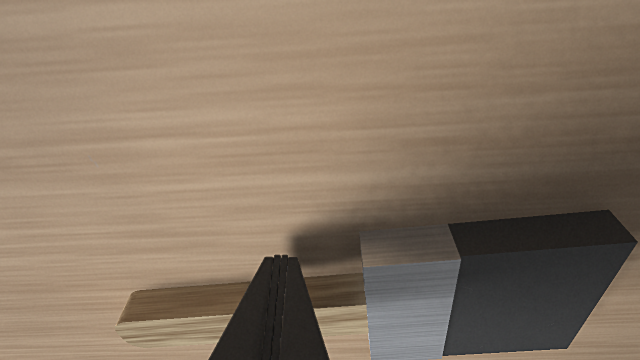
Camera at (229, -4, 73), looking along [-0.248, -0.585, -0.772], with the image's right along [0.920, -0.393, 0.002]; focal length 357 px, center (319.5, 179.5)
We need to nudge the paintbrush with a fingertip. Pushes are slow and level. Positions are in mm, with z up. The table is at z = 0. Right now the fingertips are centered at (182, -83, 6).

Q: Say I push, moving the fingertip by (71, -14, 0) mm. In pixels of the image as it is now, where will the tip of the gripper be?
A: (531, 237)

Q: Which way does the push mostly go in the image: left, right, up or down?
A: right

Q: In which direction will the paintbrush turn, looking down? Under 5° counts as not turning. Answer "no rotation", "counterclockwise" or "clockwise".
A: clockwise
